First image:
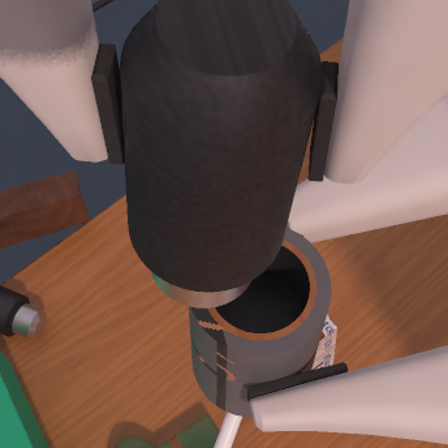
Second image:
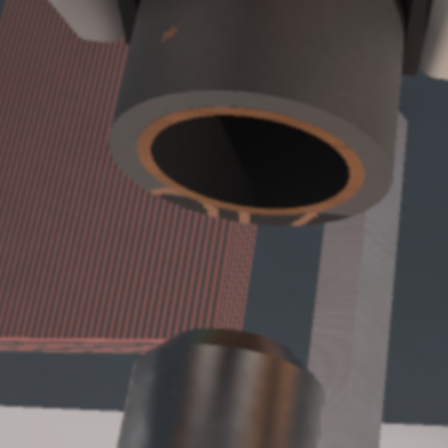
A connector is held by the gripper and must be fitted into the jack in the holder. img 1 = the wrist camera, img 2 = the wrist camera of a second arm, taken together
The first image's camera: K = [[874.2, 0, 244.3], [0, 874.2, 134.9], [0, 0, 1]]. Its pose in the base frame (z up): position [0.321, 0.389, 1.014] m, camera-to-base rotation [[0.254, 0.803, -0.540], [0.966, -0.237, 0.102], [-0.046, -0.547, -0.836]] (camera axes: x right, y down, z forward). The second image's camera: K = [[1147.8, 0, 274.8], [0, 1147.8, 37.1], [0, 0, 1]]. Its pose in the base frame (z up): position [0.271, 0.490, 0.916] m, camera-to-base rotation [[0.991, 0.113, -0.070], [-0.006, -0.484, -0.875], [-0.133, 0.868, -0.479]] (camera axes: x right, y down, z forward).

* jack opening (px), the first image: [259, 285]
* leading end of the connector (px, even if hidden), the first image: [202, 265]
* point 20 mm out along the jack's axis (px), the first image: [265, 228]
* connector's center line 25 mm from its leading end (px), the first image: [211, 177]
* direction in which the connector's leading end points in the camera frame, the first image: [-0.08, 0.57, 0.82]
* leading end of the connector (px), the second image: [233, 355]
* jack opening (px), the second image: [249, 164]
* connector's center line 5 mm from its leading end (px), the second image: [224, 414]
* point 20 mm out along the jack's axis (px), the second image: [212, 405]
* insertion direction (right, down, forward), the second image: [0.13, -0.83, 0.54]
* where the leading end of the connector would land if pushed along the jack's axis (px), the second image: [254, 213]
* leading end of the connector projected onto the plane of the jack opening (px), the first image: [203, 299]

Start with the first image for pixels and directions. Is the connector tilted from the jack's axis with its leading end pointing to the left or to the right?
left

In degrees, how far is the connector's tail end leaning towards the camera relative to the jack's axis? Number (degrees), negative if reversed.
-1

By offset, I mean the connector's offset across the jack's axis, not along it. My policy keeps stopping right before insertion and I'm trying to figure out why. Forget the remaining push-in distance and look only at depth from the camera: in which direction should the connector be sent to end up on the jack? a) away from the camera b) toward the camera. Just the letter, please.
a

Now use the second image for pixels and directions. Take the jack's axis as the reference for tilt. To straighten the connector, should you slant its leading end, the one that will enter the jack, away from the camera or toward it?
toward

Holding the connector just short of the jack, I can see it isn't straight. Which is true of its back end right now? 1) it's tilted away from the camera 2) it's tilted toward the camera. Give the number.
2
